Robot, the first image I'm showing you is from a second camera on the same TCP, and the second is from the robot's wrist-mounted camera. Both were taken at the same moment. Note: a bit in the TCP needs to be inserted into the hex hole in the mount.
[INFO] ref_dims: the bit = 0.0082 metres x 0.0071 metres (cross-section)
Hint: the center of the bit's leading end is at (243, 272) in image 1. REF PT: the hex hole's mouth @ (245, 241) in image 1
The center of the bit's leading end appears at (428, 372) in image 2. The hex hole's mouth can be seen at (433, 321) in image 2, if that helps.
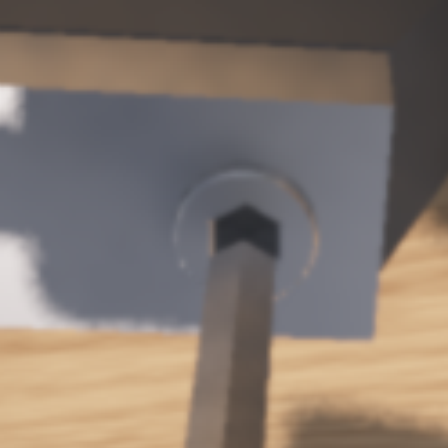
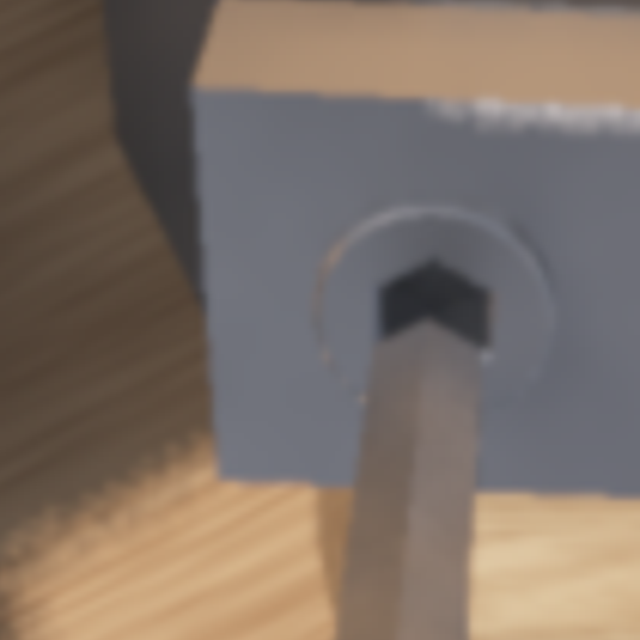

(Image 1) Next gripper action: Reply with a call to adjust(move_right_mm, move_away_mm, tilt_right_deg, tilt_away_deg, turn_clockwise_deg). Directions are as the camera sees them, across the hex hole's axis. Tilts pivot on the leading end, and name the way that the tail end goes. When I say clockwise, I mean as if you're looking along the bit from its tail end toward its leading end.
adjust(-0.1, -0.1, 0, 0, 0)
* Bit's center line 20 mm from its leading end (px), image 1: (233, 372)
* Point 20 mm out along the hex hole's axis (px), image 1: (236, 333)
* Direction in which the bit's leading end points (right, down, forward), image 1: [-0.02, -0.65, 0.76]
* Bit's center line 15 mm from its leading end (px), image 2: (416, 496)
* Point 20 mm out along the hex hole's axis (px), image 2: (419, 478)
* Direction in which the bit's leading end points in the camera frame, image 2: [-0.02, -0.65, 0.76]
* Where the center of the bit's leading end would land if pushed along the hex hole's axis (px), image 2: (433, 320)
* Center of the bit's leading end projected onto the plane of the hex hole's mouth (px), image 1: (246, 241)
